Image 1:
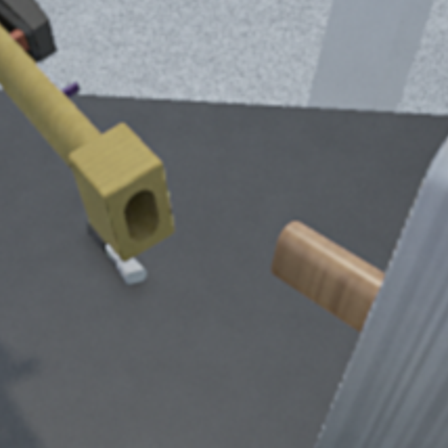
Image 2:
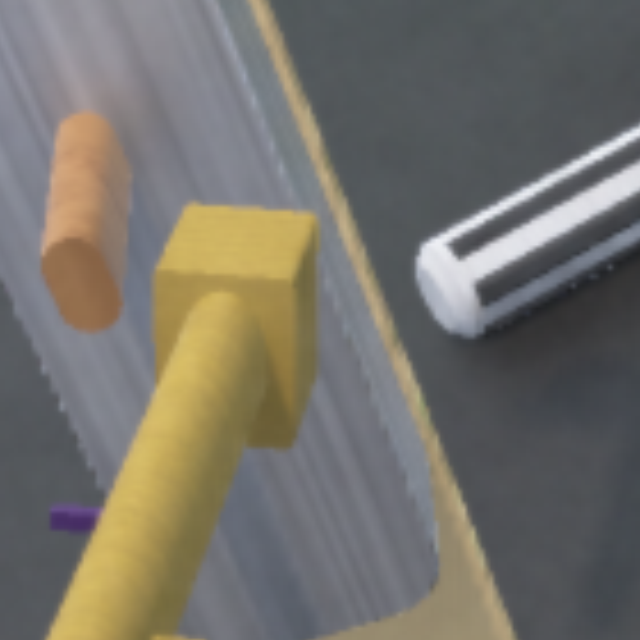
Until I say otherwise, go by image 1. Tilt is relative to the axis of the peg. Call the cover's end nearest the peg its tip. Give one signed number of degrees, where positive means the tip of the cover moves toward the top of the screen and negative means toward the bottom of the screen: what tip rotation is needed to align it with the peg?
9
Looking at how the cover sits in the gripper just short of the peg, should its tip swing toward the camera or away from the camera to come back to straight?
Its tip should swing 5° away from the camera.
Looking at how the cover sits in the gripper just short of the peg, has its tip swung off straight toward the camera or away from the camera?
Its tip has swung 5° toward the camera.
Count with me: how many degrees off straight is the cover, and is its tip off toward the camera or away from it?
5 degrees, toward the camera.
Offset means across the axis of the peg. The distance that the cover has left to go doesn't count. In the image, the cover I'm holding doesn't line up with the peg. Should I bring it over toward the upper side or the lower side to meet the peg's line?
upper
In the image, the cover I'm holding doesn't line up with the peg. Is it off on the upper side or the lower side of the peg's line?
lower
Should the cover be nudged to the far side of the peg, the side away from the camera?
Yes
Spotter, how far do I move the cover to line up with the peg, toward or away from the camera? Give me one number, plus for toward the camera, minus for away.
-14 mm
